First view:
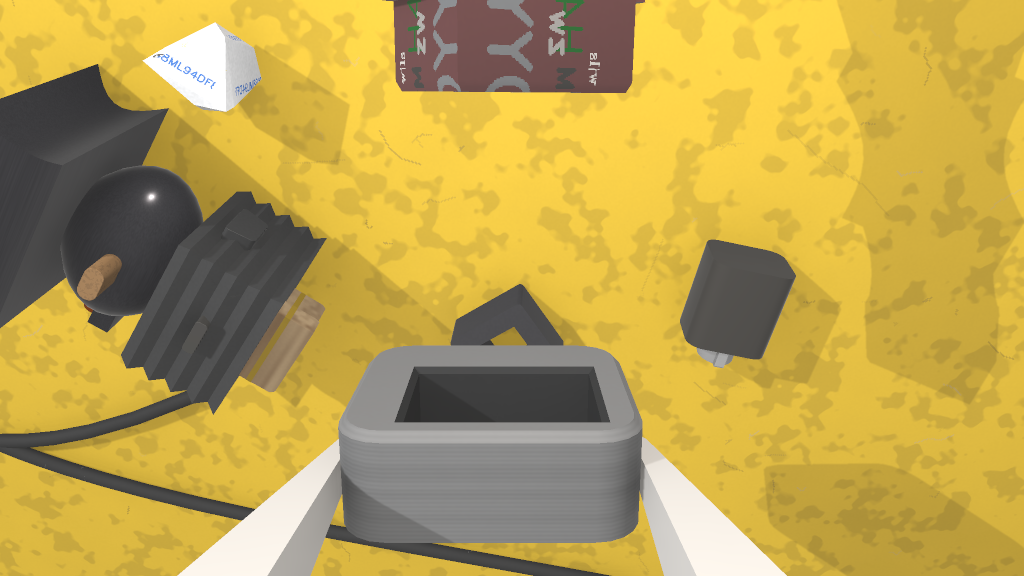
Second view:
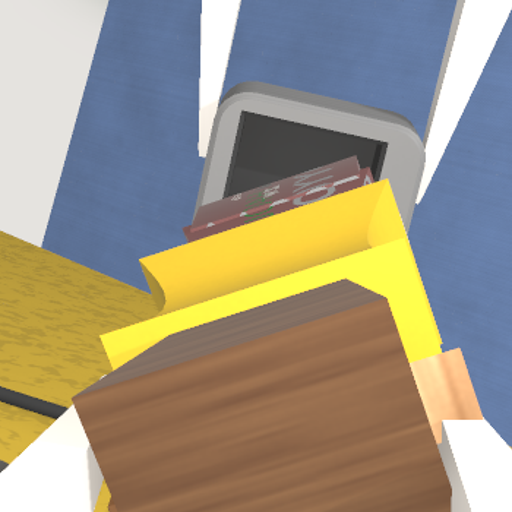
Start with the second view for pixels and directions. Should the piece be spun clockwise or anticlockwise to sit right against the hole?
clockwise
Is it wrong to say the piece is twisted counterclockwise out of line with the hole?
No
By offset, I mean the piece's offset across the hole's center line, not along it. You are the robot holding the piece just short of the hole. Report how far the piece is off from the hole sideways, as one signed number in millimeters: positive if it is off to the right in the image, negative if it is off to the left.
-1.1 mm
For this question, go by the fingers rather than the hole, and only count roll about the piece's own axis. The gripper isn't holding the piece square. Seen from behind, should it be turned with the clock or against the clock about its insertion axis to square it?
It should be turned with the clock.
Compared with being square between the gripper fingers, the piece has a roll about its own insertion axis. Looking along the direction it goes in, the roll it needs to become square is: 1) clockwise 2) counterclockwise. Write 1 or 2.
1
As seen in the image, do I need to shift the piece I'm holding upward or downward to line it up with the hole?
downward
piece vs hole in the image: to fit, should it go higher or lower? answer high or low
low
